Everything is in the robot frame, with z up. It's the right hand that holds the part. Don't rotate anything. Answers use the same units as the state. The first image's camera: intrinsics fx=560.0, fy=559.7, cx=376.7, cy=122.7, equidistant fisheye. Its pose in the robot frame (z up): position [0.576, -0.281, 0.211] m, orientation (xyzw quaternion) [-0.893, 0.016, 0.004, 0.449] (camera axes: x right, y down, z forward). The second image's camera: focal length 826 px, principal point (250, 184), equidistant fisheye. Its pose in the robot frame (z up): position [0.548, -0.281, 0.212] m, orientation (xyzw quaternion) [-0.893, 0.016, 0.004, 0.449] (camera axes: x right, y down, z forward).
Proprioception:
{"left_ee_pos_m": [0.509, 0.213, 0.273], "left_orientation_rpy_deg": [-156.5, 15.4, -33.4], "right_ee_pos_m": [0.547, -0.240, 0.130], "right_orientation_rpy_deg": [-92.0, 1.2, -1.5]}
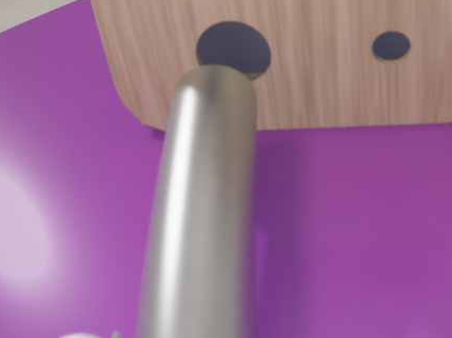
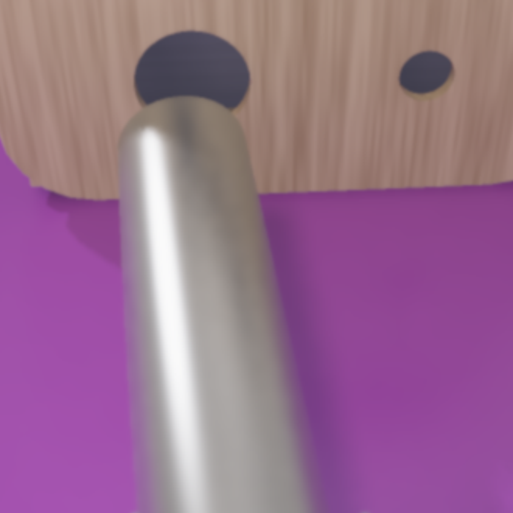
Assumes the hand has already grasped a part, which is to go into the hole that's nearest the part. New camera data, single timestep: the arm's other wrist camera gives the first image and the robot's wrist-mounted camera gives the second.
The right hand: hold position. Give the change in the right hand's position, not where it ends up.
[0.000, 0.000, 0.000]
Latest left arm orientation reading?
[-156.5, 15.4, -33.4]
